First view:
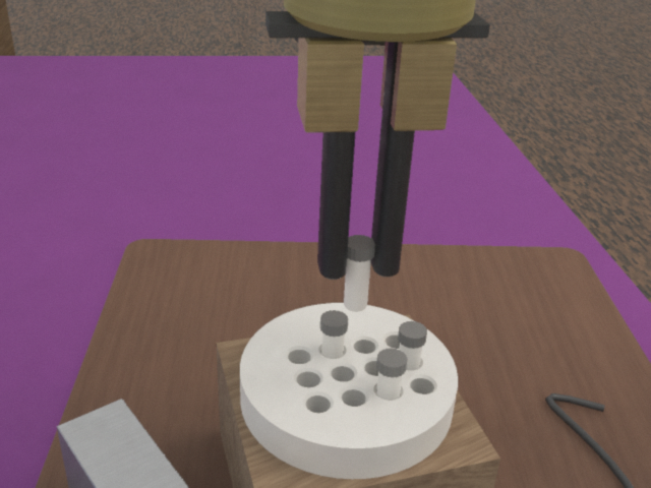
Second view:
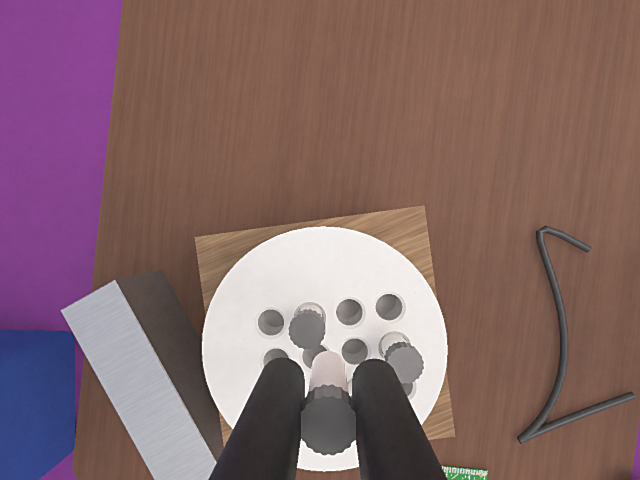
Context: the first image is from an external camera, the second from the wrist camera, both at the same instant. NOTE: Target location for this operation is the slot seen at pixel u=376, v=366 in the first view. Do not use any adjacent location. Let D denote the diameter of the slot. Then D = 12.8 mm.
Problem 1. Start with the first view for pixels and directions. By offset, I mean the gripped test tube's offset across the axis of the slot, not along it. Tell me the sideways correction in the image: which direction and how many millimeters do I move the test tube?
Right, 14.0 mm
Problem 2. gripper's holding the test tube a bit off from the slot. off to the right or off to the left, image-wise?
to the left
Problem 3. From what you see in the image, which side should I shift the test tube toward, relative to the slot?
The right
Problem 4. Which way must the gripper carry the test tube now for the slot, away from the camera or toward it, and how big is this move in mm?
Toward the camera, 4.1 mm.
